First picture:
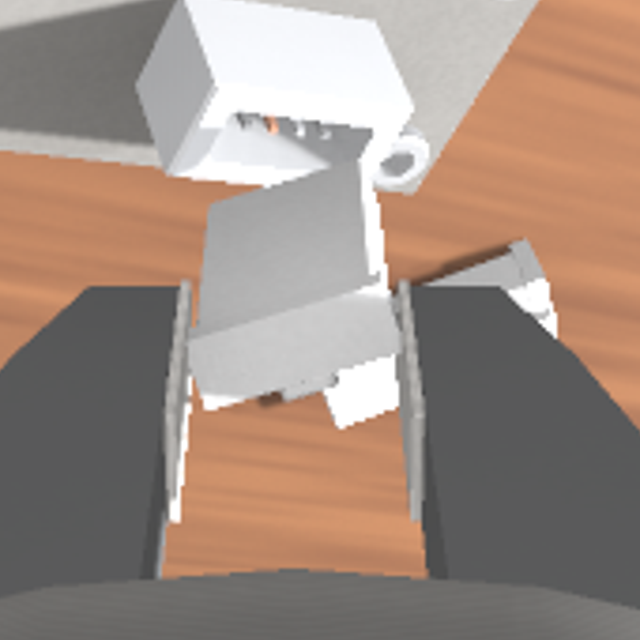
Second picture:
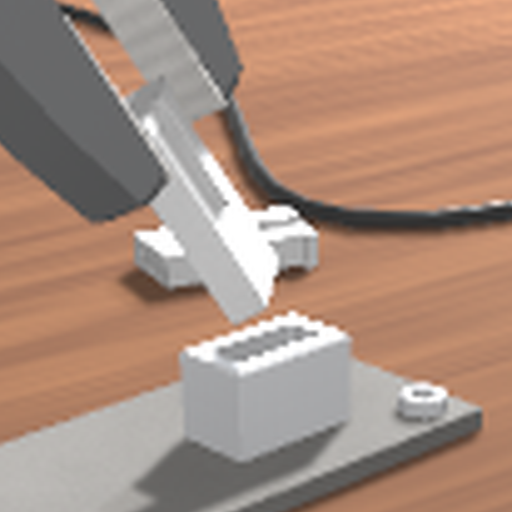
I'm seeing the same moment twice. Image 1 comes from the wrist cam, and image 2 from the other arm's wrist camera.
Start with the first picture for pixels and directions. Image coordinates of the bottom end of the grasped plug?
(293, 207)

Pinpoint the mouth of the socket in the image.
(292, 144)

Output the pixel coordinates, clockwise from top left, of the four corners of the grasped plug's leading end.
(206, 203), (361, 155), (380, 211), (227, 258)

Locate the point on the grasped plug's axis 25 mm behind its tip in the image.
(293, 344)

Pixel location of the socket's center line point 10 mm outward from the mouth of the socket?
(327, 233)

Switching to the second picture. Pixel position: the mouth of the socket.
(265, 342)

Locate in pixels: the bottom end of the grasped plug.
(256, 293)

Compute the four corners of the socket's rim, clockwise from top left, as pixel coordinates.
(207, 350), (291, 322), (323, 334), (239, 363)

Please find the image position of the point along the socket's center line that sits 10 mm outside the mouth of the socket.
(263, 261)

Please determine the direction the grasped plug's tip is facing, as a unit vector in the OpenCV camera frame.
[0.51, 0.68, 0.53]

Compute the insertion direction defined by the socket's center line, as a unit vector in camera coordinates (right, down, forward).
[0.00, 0.84, 0.54]

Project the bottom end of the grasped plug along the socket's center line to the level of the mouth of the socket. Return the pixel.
(258, 347)

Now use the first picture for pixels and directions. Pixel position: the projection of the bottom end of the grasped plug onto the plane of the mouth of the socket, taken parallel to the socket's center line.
(270, 147)

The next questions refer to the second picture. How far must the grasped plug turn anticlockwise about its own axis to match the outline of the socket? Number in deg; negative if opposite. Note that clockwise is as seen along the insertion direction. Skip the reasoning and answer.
-39

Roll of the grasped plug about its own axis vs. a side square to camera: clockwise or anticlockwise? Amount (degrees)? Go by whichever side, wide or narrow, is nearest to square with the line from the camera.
Clockwise, 21 degrees

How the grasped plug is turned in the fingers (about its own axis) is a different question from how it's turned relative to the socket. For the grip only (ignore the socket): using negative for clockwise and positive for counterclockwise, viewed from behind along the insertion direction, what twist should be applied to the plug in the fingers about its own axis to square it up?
-18°

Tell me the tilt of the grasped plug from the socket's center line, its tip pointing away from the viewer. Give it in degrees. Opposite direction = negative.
3

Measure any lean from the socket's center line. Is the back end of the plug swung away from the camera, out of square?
No

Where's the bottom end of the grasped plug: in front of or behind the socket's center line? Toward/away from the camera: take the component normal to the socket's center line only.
In front

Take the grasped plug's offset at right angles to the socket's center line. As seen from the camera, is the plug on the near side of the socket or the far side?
near

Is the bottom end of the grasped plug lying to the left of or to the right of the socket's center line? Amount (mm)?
Left, 1 mm

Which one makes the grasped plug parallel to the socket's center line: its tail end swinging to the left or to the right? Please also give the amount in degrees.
Right, 31 degrees

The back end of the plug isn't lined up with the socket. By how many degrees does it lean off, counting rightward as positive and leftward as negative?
-31°

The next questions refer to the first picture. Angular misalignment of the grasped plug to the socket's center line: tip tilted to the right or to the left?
Right

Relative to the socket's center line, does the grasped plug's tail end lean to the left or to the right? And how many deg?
Left, 8 degrees
